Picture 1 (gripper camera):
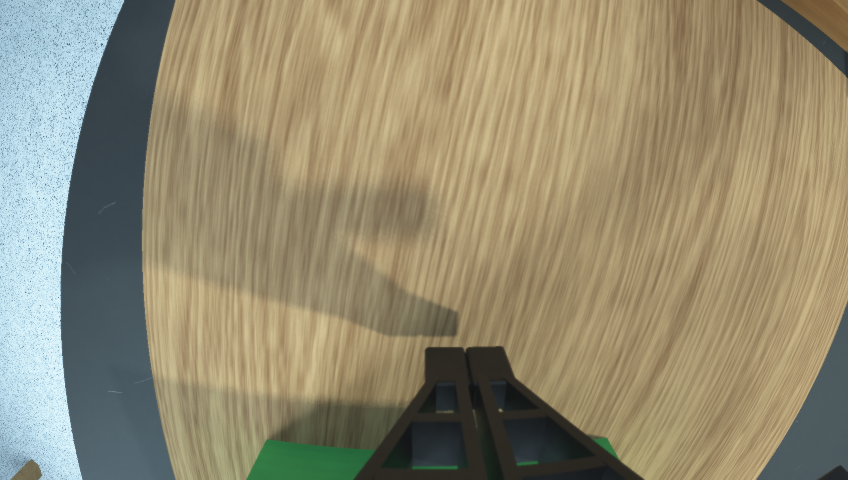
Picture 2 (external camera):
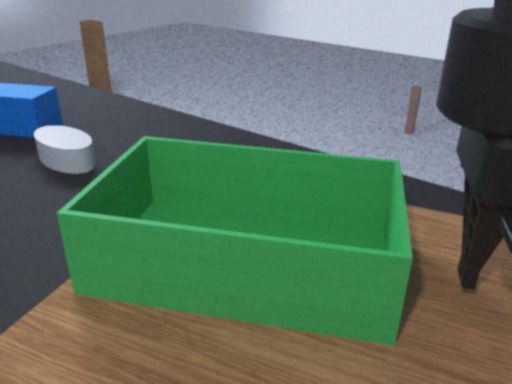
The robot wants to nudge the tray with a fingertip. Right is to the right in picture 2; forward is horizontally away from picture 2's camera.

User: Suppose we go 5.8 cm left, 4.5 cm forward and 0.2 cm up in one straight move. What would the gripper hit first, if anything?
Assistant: The tray
